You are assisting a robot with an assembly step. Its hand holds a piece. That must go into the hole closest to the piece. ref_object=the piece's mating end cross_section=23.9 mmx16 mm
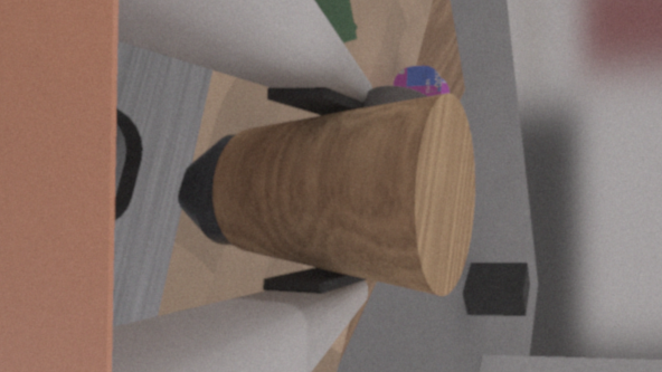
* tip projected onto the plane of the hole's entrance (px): [124, 189]
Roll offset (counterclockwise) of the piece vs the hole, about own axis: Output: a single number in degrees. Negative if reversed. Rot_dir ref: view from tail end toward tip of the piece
-3
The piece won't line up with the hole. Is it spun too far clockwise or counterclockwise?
It's spun 3° too far clockwise.
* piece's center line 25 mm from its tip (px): [300, 190]
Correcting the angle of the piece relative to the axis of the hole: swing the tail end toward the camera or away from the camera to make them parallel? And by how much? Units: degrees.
2° away
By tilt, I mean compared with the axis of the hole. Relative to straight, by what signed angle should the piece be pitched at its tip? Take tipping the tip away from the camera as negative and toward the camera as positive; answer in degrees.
+2°
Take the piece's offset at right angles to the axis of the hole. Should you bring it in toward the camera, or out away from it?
In toward the camera
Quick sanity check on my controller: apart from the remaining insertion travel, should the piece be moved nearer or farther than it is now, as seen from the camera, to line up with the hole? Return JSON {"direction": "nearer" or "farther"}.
{"direction": "nearer"}
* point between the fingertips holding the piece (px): [346, 191]
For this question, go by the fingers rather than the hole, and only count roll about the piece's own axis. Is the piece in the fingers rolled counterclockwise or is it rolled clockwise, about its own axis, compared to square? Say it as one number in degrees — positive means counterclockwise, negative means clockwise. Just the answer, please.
-20
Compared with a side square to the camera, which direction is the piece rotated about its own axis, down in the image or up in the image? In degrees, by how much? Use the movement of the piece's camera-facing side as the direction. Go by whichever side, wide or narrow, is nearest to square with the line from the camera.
20° up
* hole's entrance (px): [101, 164]
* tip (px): [194, 188]
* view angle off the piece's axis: 49°
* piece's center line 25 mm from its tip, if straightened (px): [302, 186]
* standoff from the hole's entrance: 17 mm
